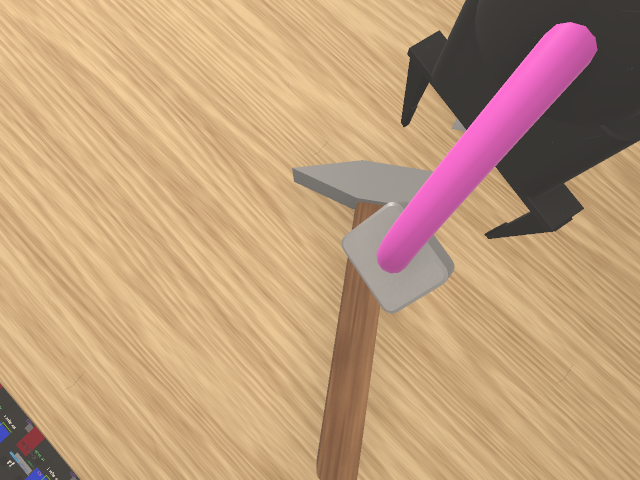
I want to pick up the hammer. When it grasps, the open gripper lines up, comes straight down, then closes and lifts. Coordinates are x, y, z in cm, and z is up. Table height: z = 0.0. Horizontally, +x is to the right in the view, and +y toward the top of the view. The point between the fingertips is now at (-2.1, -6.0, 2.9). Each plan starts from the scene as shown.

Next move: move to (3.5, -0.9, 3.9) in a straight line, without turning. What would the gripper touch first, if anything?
Nothing

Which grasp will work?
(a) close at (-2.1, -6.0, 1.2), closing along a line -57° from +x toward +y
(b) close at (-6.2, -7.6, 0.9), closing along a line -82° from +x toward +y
(b)

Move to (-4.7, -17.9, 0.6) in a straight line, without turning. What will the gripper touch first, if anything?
The hammer
